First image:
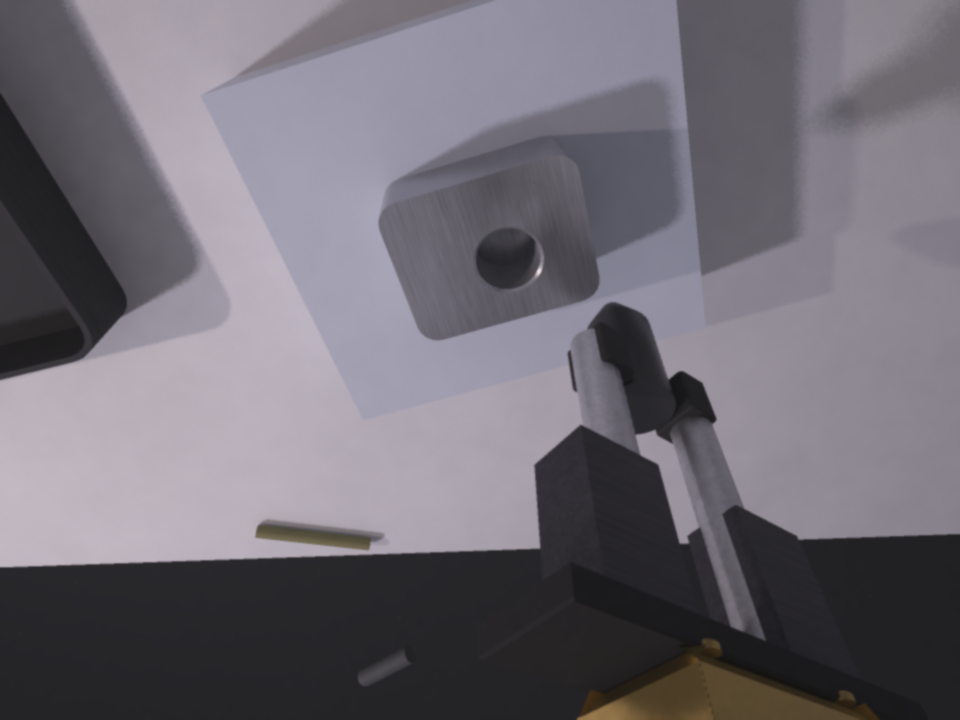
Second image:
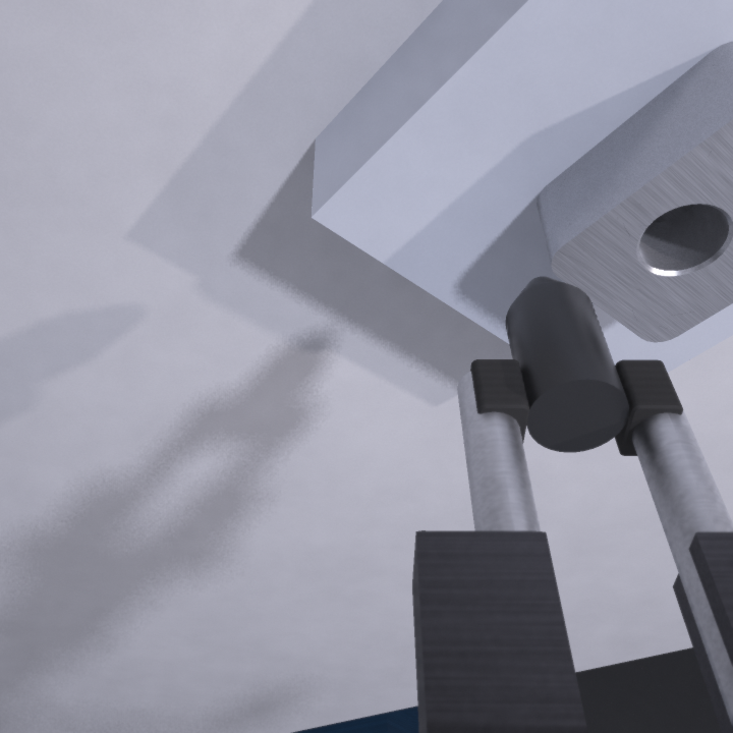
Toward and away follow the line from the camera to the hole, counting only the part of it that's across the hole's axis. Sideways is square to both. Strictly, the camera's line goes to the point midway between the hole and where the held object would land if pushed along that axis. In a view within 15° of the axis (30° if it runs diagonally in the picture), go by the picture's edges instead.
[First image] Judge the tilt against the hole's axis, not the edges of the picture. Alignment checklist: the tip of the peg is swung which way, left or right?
right

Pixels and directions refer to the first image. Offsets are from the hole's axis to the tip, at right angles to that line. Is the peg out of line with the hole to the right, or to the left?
right

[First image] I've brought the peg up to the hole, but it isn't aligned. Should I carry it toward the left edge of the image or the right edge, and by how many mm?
The left edge, 24.3 mm

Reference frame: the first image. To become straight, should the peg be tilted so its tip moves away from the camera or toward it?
It should be tilted so its tip moves away from the camera.

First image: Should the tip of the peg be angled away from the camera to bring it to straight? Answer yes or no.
yes

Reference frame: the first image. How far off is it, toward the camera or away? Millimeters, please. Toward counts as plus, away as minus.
-26.1 mm

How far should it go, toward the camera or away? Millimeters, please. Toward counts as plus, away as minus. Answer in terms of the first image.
+26.1 mm

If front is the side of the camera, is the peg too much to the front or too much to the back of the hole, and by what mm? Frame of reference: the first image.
Too much to the back, 26.1 mm.
